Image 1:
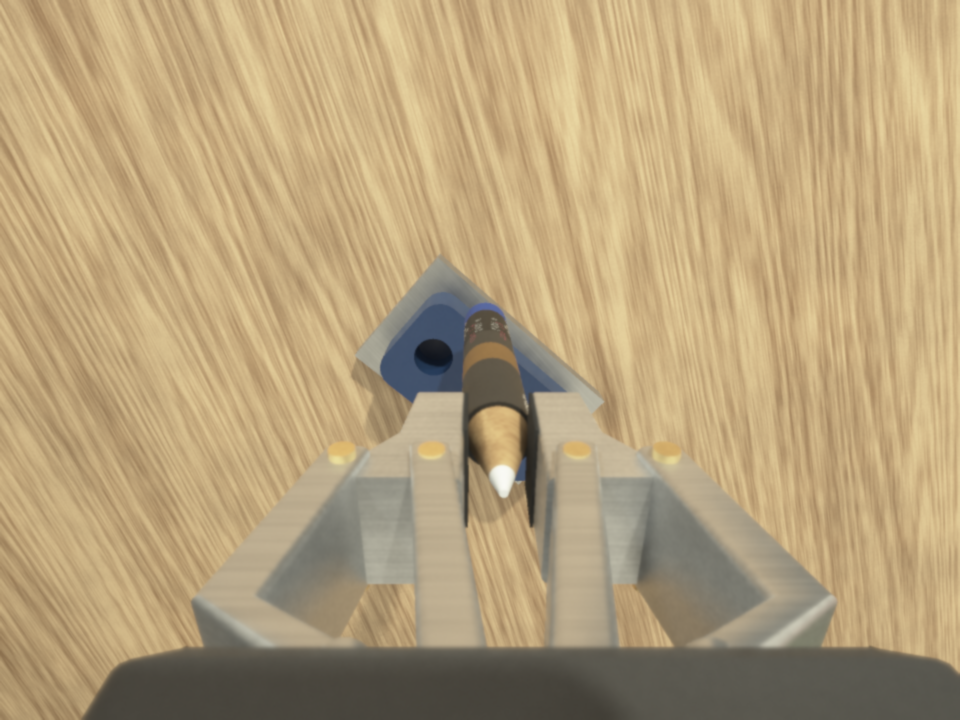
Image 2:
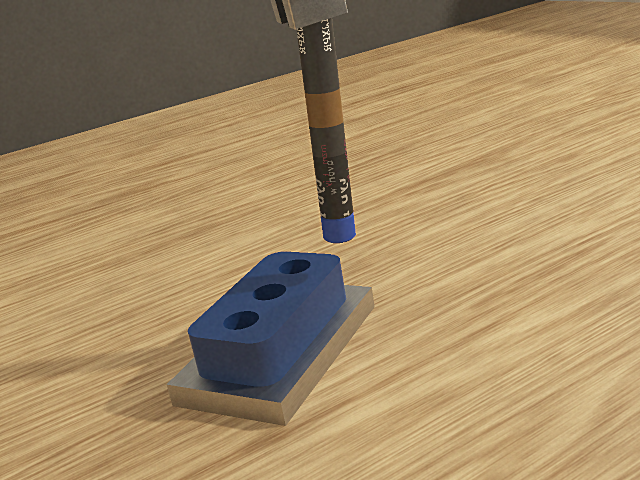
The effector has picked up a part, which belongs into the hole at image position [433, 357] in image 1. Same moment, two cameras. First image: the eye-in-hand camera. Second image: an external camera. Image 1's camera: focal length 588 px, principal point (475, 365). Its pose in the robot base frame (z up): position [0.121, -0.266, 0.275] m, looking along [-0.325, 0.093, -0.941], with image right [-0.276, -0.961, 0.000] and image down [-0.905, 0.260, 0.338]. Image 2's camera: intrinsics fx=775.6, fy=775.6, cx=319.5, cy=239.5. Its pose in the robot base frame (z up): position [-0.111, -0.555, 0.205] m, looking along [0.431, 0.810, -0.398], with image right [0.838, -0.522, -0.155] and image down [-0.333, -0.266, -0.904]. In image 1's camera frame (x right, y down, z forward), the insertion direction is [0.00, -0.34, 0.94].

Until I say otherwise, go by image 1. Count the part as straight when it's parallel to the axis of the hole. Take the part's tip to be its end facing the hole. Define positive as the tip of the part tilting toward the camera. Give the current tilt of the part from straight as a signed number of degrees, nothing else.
-2
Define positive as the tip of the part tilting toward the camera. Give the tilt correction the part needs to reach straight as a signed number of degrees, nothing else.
2
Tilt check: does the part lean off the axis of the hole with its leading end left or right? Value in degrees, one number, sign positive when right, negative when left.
0
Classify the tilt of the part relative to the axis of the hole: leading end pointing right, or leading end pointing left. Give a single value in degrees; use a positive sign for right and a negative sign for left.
0
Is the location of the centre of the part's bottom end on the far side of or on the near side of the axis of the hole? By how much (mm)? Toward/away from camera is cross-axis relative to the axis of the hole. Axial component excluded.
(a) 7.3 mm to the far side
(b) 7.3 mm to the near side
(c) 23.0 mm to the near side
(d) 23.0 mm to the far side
c
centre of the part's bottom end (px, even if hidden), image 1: (485, 322)
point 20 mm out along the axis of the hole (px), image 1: (430, 373)
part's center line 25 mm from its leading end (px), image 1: (487, 339)
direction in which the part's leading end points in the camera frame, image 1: [-0.01, -0.30, 0.95]
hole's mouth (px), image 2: (294, 266)
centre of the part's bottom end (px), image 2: (339, 237)
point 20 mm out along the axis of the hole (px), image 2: (288, 231)
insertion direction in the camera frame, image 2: [0.16, 0.90, 0.40]
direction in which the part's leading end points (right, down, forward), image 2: [0.12, 0.91, 0.40]
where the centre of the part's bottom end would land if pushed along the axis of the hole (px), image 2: (345, 272)
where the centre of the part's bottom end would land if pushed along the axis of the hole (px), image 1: (484, 310)
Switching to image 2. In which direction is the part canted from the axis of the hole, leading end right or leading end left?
left
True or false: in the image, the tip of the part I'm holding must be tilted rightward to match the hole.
True
